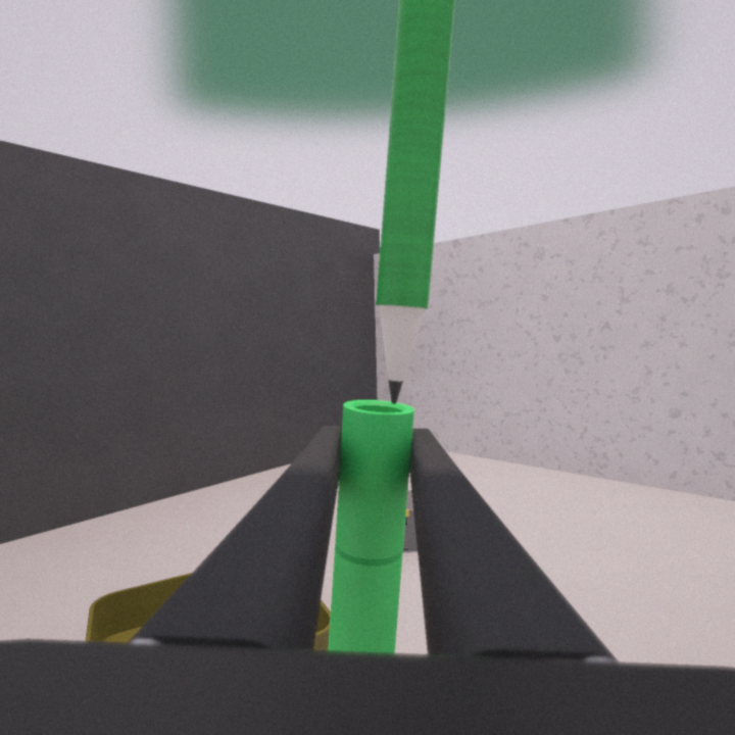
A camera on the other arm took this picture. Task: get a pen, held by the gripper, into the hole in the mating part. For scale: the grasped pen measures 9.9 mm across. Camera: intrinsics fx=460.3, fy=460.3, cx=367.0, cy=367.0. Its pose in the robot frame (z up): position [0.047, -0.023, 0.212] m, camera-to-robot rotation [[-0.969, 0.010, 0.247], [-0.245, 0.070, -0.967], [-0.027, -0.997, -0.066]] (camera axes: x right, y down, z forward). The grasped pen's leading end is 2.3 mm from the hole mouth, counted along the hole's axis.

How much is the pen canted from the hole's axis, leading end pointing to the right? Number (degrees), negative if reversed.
-0.4
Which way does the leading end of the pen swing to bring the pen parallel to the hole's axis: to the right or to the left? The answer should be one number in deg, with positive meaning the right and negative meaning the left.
0.4
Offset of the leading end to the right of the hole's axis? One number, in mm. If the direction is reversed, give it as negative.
2.9
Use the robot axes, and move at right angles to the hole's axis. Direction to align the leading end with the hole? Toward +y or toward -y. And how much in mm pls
-y, 7.0 mm
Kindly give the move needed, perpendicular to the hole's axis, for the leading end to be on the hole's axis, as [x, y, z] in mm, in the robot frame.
[4.3, -7.0, 0.6]
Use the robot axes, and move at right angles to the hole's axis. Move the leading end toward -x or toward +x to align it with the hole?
+x
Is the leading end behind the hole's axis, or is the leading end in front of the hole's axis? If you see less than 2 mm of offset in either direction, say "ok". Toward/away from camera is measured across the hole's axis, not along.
In front
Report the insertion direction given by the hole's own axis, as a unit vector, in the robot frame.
[0.10, -0.02, -0.99]
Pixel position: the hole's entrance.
[378, 406]
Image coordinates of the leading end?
[393, 403]
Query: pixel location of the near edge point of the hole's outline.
[378, 411]
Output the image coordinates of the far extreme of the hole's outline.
[379, 402]
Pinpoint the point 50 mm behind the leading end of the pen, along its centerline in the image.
[416, 130]
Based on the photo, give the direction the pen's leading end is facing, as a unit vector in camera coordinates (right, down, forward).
[-0.08, 0.99, 0.10]
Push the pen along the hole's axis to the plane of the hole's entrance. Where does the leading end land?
[393, 415]
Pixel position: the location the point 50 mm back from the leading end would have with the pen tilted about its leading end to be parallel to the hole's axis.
[414, 129]
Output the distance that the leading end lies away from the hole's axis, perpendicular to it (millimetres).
8.2 mm
